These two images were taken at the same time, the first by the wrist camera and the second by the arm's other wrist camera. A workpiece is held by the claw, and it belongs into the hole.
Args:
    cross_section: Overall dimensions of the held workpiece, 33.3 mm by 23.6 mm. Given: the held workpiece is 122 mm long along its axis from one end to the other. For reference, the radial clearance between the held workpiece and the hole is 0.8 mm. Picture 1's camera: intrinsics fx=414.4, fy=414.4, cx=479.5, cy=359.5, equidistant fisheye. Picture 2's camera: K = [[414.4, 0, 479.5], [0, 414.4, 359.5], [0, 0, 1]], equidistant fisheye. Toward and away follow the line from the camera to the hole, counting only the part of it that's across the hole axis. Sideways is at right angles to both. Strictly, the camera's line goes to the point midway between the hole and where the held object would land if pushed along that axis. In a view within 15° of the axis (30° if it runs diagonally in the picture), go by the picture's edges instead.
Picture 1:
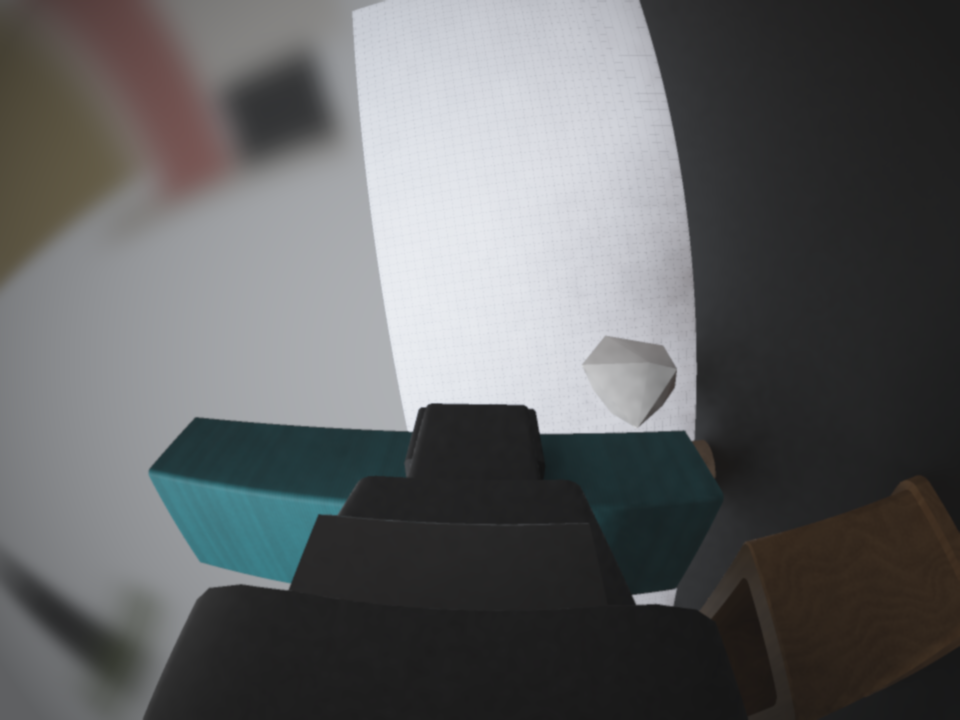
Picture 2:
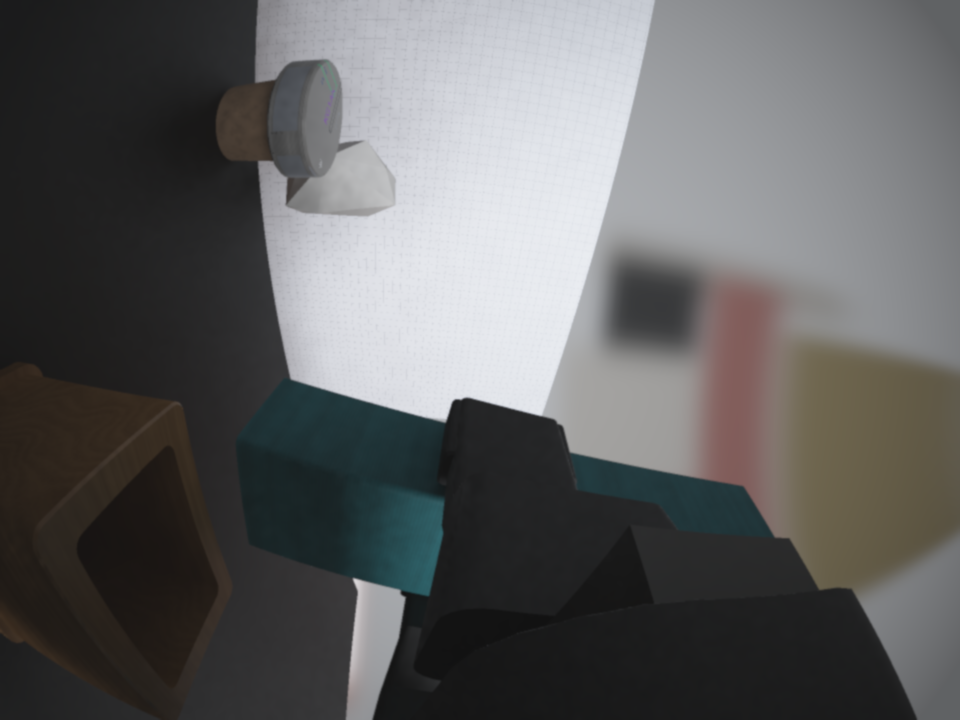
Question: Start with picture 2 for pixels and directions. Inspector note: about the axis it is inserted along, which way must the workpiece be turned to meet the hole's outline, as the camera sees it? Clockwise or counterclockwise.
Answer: clockwise
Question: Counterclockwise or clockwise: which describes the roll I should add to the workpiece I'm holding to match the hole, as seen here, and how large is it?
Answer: Clockwise, 8°.
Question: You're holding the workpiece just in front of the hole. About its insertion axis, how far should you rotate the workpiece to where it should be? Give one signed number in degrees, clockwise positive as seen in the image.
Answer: +8°
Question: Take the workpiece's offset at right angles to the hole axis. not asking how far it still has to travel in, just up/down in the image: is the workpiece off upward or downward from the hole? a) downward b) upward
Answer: b
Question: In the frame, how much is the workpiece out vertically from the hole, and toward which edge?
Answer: 24.7 mm, toward the top edge
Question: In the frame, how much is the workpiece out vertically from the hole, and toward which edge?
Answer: 24.7 mm, toward the top edge
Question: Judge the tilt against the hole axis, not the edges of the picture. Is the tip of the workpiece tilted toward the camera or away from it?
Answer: toward
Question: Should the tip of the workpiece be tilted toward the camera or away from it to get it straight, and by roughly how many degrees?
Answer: Away from the camera, 5°
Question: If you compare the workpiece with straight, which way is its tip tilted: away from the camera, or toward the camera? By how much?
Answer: Toward the camera, 5 degrees
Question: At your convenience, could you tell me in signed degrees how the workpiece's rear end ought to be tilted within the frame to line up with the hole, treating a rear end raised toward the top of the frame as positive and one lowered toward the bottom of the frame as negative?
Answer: +9°
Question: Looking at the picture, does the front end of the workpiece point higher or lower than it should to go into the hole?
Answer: higher
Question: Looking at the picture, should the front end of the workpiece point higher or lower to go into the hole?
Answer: lower
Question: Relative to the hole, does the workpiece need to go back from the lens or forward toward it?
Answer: Forward toward the lens, 28.7 mm.
